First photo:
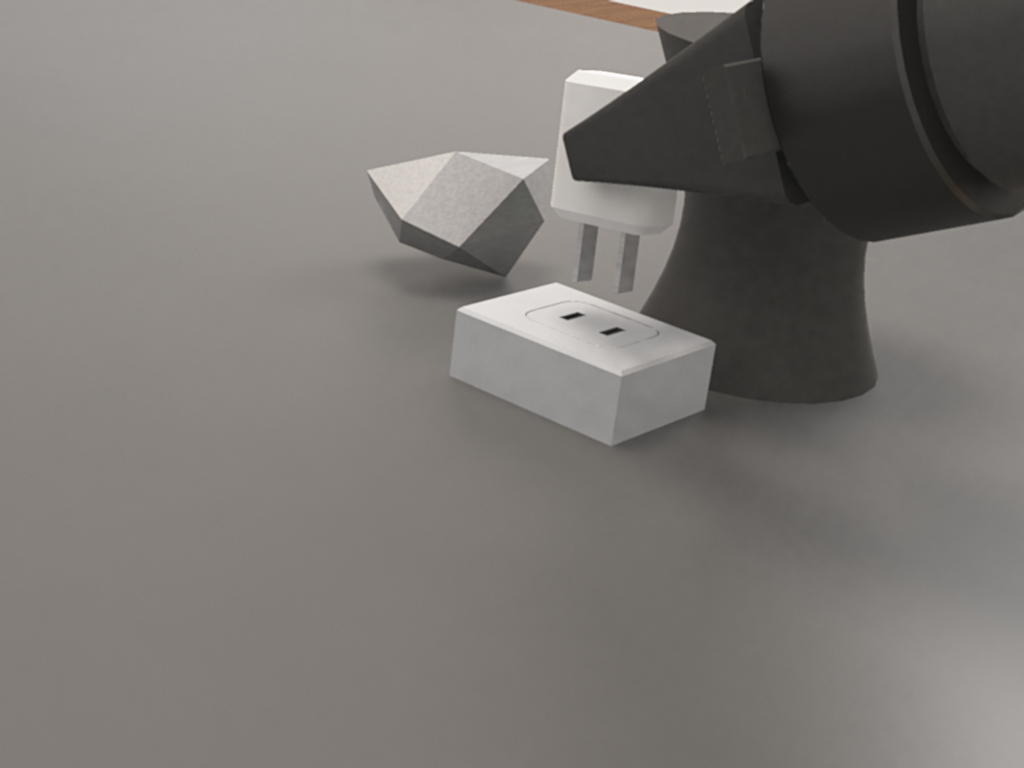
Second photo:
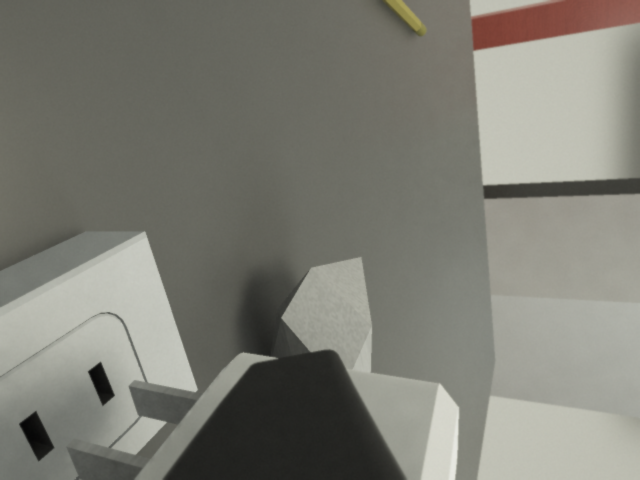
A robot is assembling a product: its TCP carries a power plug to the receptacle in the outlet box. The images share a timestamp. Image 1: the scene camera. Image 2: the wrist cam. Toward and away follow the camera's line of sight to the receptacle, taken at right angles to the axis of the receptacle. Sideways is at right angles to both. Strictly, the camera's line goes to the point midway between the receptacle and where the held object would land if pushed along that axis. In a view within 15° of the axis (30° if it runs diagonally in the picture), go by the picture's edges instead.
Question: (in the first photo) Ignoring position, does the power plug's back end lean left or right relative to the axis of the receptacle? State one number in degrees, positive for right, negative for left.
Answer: -1

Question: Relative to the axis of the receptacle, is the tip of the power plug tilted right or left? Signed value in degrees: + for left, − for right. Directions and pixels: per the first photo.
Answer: -1

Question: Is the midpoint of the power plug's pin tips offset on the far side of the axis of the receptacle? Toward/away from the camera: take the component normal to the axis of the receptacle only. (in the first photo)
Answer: no

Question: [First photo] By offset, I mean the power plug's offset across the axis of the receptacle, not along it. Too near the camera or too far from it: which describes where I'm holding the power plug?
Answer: Too near the camera.

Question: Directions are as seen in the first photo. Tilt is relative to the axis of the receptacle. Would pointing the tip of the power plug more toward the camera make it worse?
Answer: Yes

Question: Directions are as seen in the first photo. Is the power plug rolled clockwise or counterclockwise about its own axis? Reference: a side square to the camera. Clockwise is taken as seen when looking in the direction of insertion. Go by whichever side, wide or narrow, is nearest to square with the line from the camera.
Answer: clockwise
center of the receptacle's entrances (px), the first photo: (592, 323)
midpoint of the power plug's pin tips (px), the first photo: (602, 287)
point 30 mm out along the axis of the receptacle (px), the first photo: (608, 208)
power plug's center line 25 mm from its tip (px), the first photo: (614, 187)
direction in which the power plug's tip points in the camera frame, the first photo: [-0.11, 0.96, 0.25]
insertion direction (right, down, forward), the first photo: [-0.12, 0.92, 0.37]
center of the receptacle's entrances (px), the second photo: (71, 408)
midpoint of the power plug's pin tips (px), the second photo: (106, 425)
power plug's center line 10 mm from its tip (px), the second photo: (159, 438)
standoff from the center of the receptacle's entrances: 10 mm
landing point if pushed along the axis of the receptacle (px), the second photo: (64, 414)
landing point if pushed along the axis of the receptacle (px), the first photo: (596, 325)

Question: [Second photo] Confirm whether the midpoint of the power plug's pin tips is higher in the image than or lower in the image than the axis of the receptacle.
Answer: lower
